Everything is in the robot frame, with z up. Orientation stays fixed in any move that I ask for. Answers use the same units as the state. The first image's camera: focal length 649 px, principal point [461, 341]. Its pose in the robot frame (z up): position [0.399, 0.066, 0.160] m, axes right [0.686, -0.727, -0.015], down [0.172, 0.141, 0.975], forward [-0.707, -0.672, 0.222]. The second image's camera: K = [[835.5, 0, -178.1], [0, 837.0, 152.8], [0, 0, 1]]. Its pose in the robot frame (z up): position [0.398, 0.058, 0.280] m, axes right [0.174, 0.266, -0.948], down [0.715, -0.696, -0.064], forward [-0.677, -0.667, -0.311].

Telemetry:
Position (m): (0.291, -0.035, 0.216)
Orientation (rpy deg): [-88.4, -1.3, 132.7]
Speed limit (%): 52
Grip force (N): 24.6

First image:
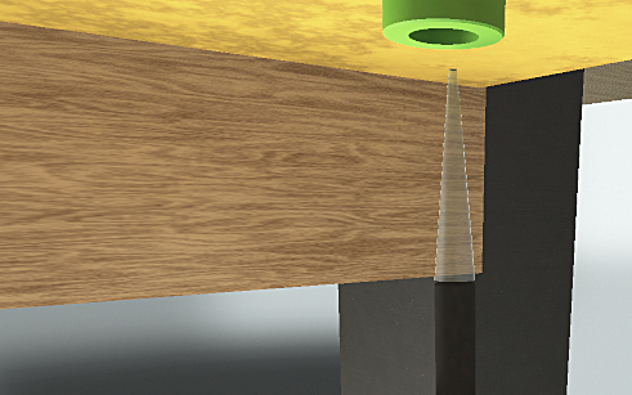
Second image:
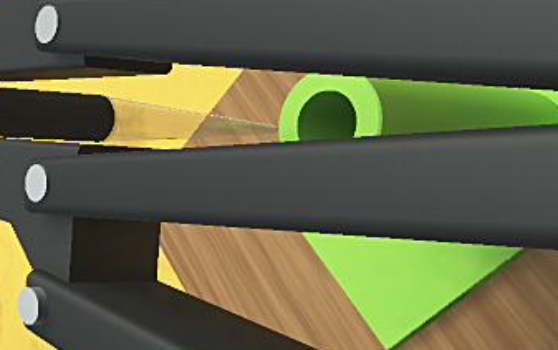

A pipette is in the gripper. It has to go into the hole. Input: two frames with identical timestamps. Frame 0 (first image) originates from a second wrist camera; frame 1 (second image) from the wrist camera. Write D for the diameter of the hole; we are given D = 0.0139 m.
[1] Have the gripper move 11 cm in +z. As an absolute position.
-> (0.291, -0.035, 0.326)
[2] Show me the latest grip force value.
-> 24.6 N
